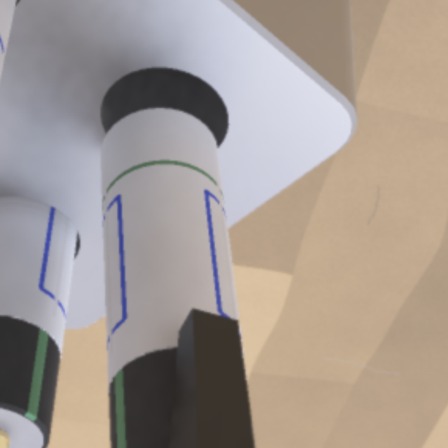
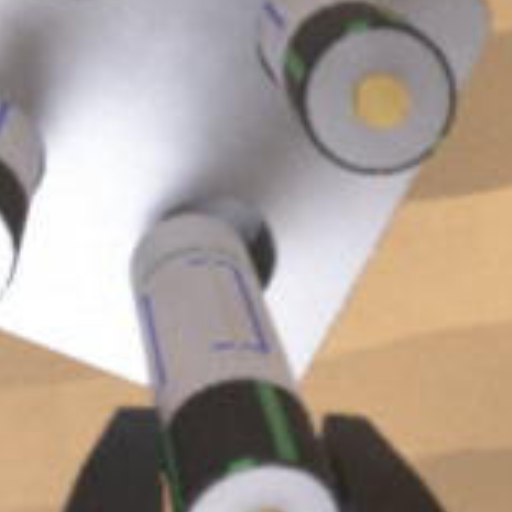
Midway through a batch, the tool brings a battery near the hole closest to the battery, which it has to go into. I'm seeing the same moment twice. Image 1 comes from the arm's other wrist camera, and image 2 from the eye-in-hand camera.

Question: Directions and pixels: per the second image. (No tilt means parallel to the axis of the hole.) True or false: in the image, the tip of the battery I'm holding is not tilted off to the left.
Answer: False

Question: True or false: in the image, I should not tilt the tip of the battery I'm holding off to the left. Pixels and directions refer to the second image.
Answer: True

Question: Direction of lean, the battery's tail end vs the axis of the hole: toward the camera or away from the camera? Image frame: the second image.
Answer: Away

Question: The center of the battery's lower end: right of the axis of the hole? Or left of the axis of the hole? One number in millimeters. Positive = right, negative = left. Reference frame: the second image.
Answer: -3.0
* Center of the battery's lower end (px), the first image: (159, 154)
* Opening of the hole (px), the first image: (164, 119)
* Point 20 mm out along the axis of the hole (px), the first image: (155, 242)
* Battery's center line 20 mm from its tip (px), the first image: (168, 272)
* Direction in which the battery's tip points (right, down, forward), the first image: [-0.12, -0.81, 0.58]
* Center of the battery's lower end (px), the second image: (187, 269)
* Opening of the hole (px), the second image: (212, 258)
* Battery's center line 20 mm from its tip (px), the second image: (212, 353)
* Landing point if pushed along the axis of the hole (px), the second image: (186, 261)
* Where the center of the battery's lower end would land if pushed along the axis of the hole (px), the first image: (160, 138)

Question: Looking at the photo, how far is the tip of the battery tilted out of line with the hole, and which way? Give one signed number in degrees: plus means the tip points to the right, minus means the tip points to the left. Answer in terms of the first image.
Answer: -6°

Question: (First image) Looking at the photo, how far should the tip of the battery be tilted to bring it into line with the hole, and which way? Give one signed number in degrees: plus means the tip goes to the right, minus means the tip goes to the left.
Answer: 6°
